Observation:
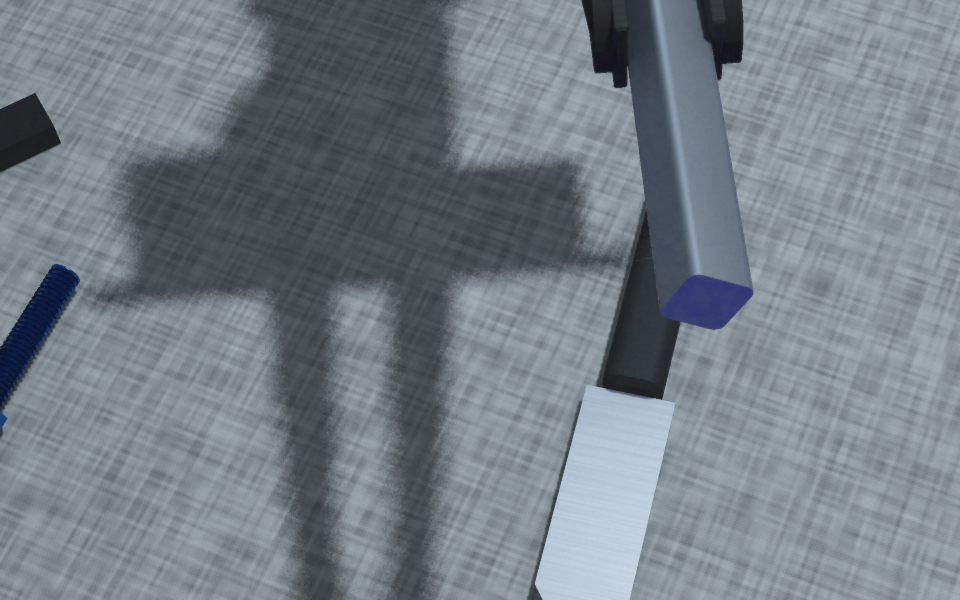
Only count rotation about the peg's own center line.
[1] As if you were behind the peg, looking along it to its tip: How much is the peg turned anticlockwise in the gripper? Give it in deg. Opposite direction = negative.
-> +28.5
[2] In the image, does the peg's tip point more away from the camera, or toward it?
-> toward
